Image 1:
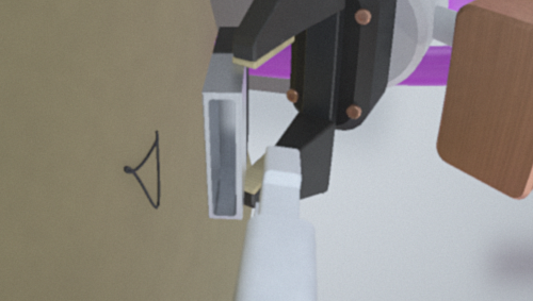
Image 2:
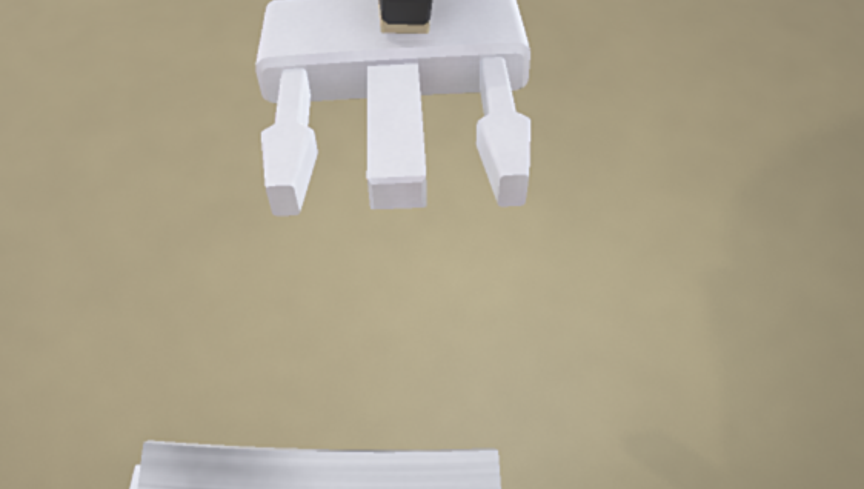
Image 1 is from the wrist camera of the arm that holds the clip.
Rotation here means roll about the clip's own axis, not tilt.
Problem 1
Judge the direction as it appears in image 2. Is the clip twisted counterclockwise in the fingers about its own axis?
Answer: Yes
